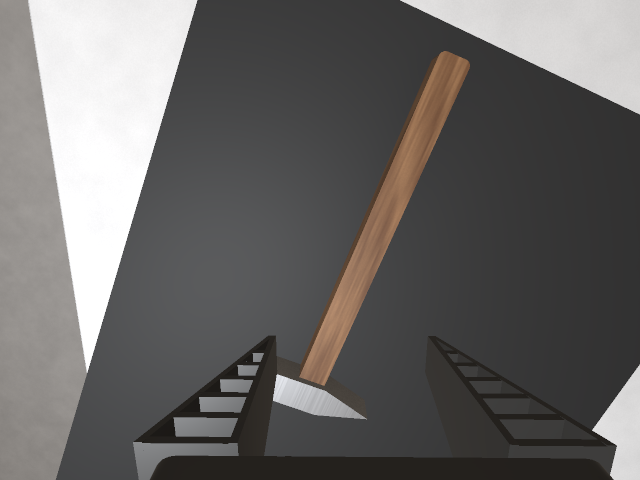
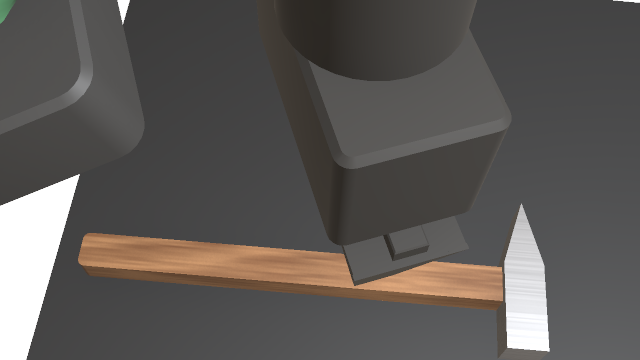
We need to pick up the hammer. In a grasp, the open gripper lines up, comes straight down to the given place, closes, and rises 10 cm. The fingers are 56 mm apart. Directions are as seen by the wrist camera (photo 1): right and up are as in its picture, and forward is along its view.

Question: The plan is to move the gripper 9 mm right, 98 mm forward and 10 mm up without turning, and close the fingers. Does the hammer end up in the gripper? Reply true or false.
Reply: false
